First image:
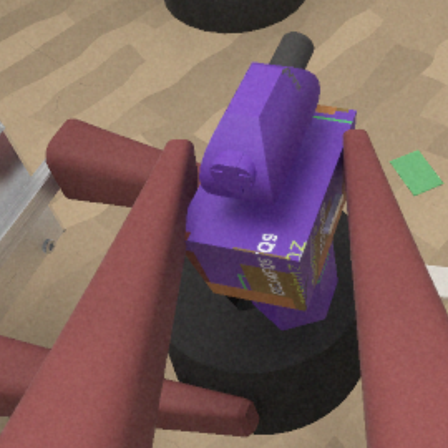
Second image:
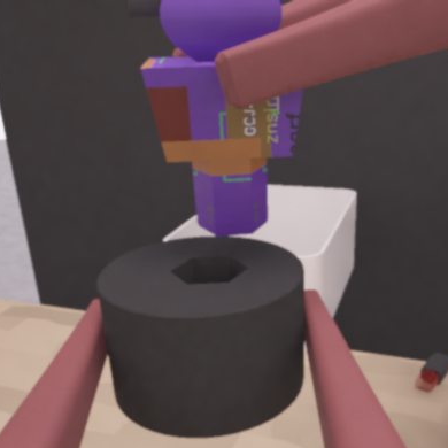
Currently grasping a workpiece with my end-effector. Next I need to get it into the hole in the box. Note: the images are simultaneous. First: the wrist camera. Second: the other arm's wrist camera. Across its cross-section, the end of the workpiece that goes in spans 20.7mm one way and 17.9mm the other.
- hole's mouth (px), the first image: (256, 275)
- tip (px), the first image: (296, 294)
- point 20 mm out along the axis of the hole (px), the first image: (248, 228)
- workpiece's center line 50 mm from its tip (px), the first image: (267, 152)
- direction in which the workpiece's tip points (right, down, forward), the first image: [0.03, 0.71, 0.71]
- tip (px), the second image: (233, 224)
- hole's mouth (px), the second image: (209, 269)
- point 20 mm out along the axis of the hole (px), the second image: (204, 198)
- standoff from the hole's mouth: 0.8 cm
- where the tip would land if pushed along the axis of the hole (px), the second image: (234, 250)
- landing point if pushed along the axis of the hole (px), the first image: (298, 312)

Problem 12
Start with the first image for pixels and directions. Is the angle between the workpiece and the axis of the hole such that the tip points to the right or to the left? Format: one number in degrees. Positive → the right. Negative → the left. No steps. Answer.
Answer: 2

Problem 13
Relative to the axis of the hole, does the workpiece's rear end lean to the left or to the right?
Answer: left

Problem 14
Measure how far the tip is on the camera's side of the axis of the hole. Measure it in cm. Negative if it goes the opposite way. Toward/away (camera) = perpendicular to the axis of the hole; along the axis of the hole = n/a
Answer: 1.3

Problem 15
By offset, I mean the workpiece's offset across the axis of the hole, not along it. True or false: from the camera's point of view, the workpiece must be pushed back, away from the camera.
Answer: True

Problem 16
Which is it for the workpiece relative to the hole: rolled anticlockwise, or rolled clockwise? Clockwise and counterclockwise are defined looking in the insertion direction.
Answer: anticlockwise

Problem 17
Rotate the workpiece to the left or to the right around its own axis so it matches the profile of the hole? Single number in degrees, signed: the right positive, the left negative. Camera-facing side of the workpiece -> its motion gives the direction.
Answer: -3

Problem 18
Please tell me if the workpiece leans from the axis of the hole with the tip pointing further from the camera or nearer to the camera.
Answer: nearer

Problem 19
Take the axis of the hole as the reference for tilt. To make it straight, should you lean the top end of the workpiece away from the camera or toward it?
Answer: toward
